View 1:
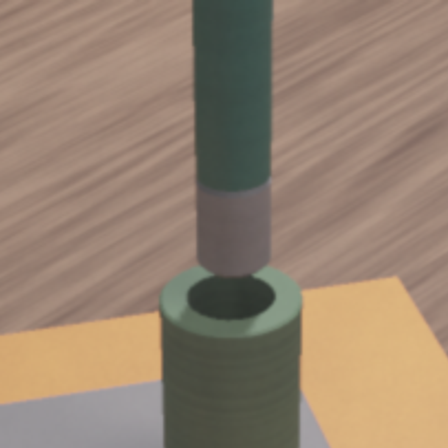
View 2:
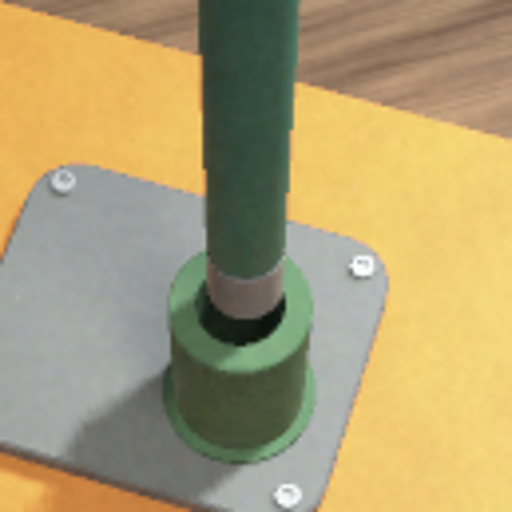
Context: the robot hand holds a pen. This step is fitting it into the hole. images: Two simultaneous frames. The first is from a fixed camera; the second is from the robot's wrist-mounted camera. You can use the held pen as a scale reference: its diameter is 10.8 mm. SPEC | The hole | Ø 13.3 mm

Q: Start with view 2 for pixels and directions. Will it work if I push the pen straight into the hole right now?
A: Yes. It's lined up and straight, so guide it straight in.
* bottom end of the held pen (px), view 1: (233, 262)
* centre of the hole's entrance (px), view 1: (230, 296)
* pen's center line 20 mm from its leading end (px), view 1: (233, 136)
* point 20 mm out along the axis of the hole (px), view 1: (230, 173)
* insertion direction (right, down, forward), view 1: [0.04, 0.75, 0.66]
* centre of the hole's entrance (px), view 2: (240, 304)
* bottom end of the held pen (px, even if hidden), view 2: (245, 288)
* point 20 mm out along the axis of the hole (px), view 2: (241, 243)
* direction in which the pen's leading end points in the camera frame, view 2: [0.01, 0.35, 0.93]
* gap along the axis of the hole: 5 mm
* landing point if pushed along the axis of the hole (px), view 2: (244, 303)
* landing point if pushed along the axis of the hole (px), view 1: (234, 294)
